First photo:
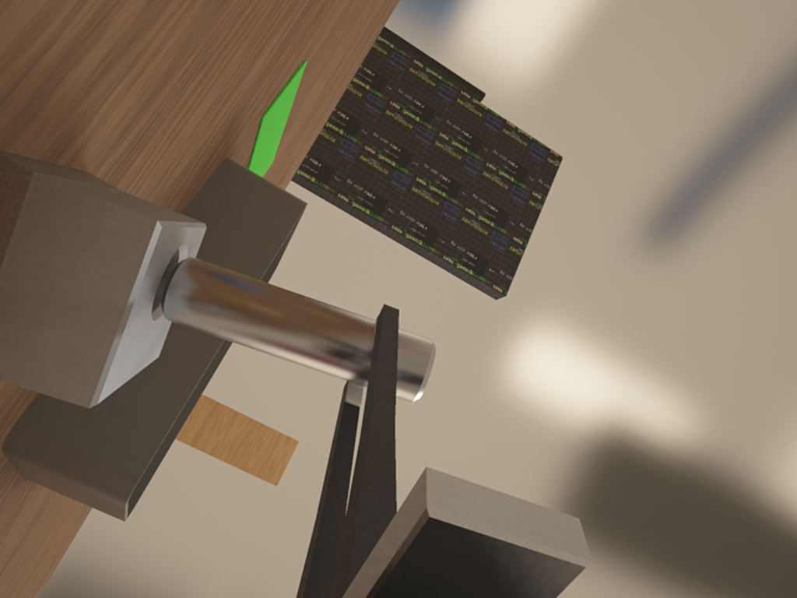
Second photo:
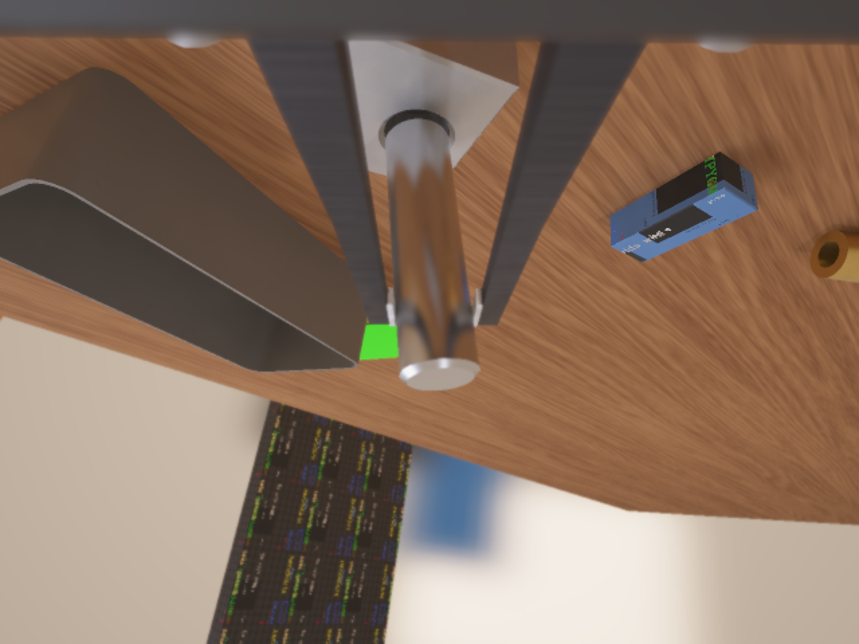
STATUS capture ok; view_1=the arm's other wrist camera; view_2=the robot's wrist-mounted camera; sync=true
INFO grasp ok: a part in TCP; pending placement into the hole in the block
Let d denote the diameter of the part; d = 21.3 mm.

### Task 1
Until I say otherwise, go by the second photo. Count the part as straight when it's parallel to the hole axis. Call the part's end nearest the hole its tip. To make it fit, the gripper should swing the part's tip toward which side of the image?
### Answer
Right

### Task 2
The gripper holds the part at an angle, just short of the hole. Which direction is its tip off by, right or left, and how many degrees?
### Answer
Left, 5 degrees

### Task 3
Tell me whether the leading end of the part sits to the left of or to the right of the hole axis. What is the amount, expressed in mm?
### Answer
0 mm

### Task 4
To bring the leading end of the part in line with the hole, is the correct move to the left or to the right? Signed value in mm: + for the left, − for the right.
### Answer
0

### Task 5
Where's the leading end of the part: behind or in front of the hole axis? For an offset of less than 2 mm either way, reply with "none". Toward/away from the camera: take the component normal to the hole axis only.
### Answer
none

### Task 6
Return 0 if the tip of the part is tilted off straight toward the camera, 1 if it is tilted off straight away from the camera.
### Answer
1
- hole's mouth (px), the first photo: (170, 282)
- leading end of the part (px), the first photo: (175, 286)
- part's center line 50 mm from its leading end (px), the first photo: (326, 338)
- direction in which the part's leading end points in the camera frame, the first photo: [-0.94, -0.33, -0.05]
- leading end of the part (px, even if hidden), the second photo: (416, 140)
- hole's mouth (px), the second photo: (416, 137)
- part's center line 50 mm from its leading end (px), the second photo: (429, 268)
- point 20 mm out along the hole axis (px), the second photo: (416, 187)
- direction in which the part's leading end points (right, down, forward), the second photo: [-0.09, -0.90, 0.44]
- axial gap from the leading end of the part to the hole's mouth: 2 mm
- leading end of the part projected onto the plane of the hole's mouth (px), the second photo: (416, 134)
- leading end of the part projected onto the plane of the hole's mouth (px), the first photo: (168, 284)

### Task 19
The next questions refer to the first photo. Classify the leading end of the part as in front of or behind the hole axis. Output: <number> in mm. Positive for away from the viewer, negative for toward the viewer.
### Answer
-1

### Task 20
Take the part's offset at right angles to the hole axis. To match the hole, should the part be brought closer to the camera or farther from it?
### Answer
Farther
